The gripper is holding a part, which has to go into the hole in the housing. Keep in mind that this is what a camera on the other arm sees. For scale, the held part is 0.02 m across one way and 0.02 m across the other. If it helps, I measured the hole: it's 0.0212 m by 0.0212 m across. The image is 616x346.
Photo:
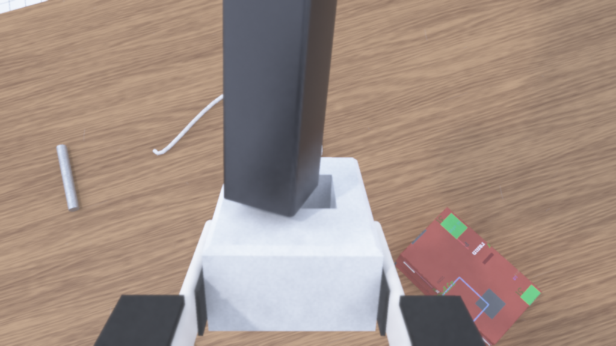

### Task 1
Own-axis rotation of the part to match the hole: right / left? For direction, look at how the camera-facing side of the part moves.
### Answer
Right
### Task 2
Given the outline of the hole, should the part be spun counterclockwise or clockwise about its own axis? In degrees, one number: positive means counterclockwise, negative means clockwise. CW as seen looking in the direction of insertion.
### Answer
22.0
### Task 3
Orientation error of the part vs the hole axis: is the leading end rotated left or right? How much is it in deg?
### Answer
Left, 3.2°
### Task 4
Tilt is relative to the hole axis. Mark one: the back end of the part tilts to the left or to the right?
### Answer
right
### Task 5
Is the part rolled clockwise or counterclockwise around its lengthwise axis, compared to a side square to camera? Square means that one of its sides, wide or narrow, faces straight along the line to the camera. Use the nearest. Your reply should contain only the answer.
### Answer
Clockwise
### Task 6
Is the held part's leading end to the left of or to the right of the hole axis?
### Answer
Left
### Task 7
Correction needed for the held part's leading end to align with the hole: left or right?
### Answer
Right
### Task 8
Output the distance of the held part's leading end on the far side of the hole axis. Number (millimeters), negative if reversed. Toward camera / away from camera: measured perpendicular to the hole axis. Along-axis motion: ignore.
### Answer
-8.6
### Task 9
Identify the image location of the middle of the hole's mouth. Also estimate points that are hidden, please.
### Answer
(298,190)
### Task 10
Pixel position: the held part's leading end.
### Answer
(272,190)
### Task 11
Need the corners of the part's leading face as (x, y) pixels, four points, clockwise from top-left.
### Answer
(221,198), (255,166), (319,183), (292,218)
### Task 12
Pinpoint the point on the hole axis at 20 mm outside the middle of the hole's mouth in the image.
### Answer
(299,125)
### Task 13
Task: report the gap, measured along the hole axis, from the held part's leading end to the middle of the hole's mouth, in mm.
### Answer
4.6 mm
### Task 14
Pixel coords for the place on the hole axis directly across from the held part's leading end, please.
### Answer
(298,176)
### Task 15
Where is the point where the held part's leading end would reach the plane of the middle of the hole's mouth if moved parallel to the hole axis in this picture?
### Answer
(272,204)
